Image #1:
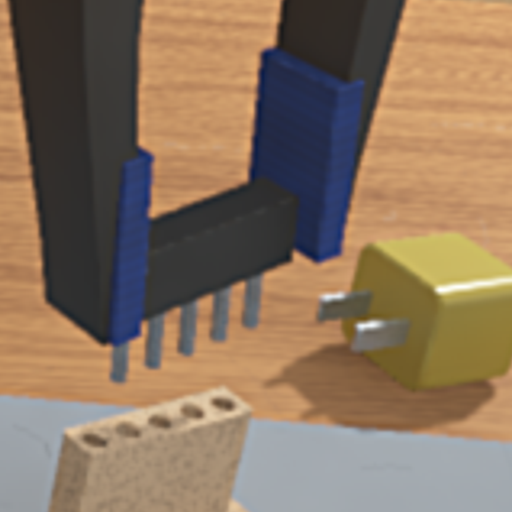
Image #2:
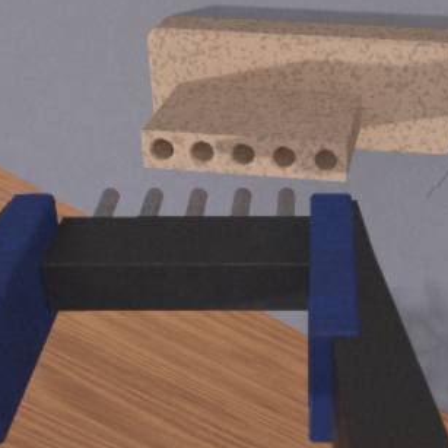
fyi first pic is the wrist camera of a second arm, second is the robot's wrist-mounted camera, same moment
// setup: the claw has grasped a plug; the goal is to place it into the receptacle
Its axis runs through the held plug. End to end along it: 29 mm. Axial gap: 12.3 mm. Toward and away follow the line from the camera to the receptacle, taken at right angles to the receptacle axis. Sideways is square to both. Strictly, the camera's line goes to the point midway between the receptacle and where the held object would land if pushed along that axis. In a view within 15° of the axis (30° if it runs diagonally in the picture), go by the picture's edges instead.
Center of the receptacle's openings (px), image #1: (160, 420)
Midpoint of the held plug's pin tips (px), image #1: (185, 351)
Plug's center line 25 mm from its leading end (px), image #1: (195, 236)
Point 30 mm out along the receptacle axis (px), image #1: (192, 279)
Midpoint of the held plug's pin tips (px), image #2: (198, 195)
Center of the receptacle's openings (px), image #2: (242, 155)
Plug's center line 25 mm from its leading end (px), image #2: (180, 273)
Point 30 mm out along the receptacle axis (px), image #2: (201, 236)
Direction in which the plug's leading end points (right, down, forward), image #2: [-0.01, -0.46, 0.89]
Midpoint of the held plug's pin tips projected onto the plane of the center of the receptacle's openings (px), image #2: (215, 165)
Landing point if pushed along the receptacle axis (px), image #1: (172, 406)
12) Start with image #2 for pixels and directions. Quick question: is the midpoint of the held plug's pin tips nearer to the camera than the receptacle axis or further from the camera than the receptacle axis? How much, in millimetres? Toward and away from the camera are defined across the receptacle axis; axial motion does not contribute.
Further, 4.7 mm
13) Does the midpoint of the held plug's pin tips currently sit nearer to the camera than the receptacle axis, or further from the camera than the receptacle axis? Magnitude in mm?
Further, 4.7 mm
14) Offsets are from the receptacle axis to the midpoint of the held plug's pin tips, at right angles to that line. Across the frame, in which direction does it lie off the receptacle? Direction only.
left
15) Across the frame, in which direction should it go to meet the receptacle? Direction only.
right
